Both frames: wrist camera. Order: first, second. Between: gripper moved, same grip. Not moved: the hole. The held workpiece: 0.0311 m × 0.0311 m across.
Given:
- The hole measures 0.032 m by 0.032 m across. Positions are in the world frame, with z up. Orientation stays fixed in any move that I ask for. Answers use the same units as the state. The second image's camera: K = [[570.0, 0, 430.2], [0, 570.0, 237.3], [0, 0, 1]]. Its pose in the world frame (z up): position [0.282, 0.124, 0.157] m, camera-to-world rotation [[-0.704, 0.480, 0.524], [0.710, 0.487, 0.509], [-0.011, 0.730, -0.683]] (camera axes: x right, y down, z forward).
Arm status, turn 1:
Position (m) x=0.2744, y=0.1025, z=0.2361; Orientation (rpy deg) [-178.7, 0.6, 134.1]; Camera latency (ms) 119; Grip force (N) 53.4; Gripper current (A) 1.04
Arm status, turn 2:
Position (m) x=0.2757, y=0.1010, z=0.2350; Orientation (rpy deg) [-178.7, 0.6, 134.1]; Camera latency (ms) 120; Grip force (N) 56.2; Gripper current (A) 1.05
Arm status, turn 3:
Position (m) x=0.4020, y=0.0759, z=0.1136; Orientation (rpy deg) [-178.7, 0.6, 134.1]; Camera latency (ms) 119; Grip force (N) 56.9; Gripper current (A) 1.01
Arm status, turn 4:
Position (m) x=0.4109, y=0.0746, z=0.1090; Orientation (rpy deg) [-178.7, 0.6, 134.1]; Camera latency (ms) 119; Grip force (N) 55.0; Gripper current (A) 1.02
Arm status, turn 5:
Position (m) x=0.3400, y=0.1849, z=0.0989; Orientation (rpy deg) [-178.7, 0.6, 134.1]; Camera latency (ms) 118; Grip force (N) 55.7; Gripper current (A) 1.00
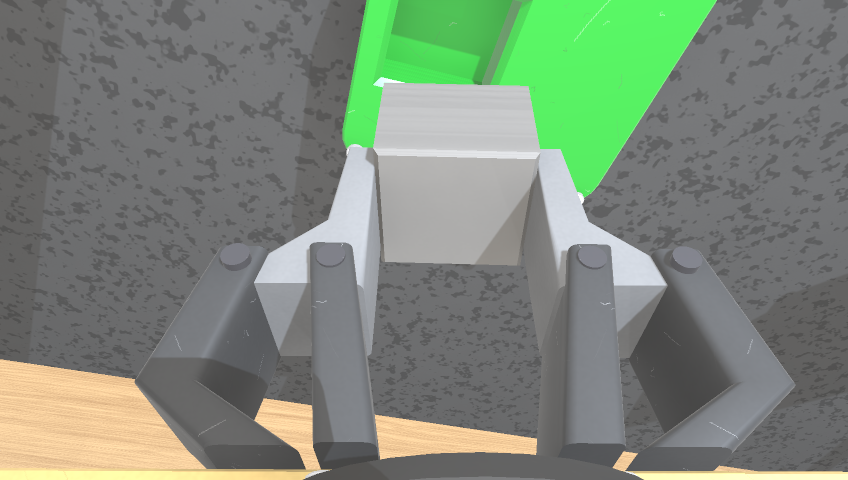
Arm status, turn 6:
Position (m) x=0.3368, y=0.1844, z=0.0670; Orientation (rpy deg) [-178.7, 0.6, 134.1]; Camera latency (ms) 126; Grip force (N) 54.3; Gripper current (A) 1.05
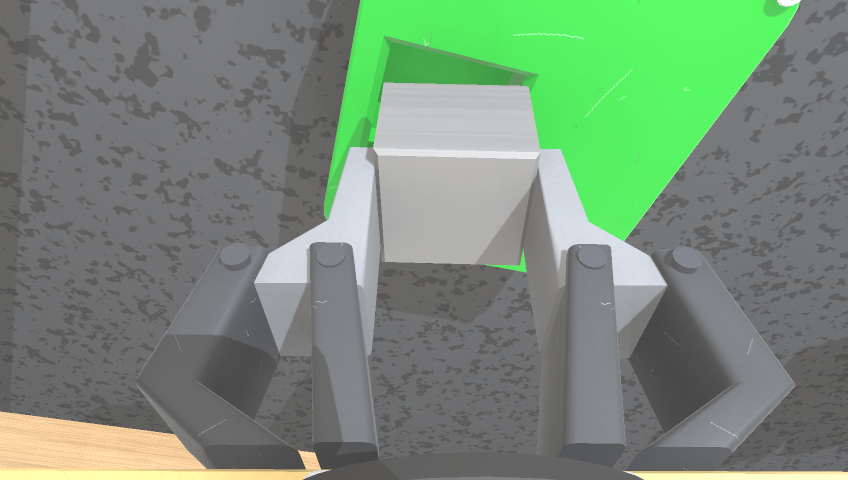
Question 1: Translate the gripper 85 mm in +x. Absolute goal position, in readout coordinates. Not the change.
x=0.4218, y=0.1844, z=0.0670
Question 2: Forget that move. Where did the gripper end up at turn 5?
x=0.3400, y=0.1849, z=0.0989
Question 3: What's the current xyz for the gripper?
x=0.3368, y=0.1844, z=0.0670
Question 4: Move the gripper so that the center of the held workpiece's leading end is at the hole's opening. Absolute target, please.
x=0.3385, y=0.1822, z=0.0592
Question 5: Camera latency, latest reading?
126 ms
